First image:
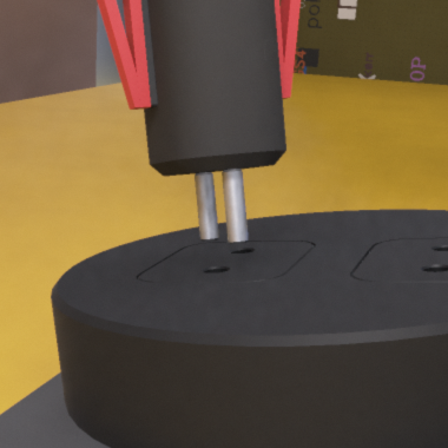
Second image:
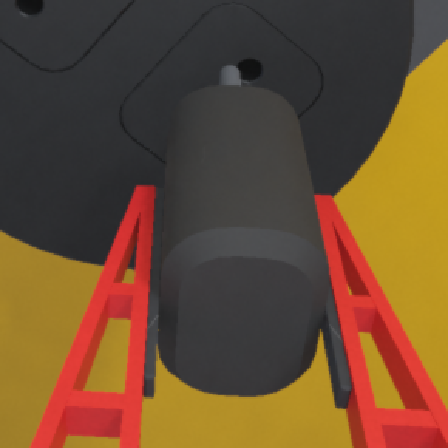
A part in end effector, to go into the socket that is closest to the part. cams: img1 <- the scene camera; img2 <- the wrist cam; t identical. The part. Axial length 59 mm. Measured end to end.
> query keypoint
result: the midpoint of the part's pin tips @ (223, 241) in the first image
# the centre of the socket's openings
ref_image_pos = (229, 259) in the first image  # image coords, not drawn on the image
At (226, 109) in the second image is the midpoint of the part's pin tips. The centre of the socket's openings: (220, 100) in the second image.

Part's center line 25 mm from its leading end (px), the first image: (213, 128)
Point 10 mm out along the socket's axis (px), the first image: (226, 215)
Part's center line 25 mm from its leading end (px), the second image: (231, 184)
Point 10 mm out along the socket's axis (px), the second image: (223, 121)
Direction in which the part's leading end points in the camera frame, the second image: [0.04, -0.50, 0.87]
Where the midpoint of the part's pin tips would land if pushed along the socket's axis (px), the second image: (224, 101)
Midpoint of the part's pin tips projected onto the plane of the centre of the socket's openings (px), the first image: (225, 260)

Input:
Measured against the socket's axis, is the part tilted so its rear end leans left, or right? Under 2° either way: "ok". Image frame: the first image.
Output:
ok

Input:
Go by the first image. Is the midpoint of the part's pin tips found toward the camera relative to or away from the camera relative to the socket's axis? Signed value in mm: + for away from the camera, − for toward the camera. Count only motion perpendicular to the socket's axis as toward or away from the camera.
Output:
-0.2

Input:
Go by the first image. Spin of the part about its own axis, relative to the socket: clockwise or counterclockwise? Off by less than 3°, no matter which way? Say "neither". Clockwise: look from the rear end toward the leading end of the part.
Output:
Counterclockwise

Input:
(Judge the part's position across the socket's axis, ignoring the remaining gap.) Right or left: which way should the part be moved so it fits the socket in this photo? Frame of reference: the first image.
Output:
right

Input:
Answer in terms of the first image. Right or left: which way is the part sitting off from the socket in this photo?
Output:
left

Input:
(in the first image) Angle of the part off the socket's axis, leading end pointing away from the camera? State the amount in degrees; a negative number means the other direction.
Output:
-7

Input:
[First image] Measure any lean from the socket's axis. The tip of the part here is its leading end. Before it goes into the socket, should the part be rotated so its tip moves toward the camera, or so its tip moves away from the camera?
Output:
It should be rotated so its tip moves away from the camera.

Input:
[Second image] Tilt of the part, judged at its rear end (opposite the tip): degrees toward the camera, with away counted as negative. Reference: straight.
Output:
-6°

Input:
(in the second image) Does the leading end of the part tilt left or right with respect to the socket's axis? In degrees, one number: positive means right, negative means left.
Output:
+3

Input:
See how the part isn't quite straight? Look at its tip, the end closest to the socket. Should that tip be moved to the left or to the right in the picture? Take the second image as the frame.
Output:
Left
